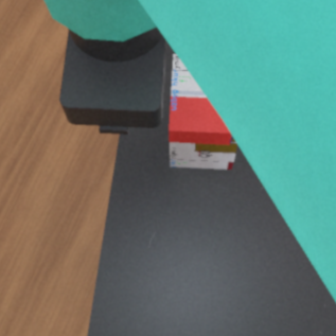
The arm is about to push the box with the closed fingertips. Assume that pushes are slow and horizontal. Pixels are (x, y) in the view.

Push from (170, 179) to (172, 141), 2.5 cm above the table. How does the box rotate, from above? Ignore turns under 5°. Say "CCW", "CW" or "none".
CW
